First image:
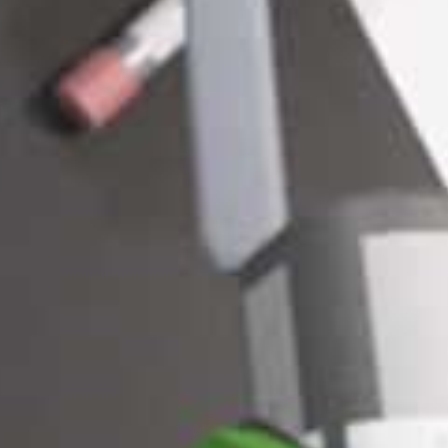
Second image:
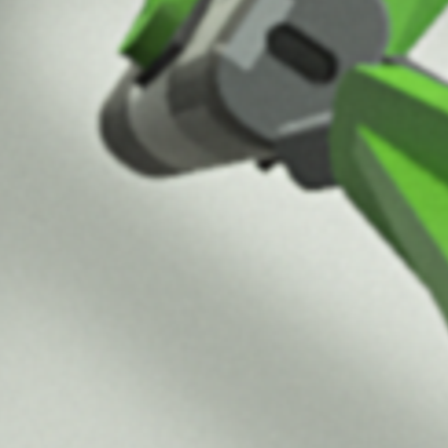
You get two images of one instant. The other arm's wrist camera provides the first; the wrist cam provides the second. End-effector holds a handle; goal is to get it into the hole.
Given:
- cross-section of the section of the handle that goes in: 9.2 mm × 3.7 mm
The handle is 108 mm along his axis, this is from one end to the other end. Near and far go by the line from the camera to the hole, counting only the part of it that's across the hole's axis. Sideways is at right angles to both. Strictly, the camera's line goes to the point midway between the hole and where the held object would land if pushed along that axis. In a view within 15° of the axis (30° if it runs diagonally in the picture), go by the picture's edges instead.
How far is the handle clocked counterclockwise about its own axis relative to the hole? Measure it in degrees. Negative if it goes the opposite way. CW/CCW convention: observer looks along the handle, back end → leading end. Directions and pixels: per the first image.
-33
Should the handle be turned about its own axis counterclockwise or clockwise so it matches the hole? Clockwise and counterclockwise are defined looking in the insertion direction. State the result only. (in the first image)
Counterclockwise
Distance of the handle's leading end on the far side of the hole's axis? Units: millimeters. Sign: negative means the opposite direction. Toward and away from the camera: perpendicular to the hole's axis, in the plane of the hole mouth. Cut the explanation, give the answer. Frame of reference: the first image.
10
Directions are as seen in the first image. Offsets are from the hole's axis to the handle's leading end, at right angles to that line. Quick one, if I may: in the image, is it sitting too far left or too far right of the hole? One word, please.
left
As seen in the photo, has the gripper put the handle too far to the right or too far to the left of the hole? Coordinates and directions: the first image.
It has put it too far to the left.
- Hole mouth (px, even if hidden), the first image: (355, 233)
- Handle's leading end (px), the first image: (245, 270)
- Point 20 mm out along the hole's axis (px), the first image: (333, 50)
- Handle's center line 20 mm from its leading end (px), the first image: (231, 99)
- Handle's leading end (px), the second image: (289, 161)
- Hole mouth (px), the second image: (301, 53)
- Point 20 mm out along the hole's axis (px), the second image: (360, 31)
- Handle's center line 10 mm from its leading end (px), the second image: (316, 156)
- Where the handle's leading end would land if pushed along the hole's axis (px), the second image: (289, 162)
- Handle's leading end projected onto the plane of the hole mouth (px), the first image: (246, 271)
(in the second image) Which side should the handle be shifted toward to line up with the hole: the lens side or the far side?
the far side
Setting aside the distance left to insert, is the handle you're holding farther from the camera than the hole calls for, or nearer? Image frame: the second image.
Nearer
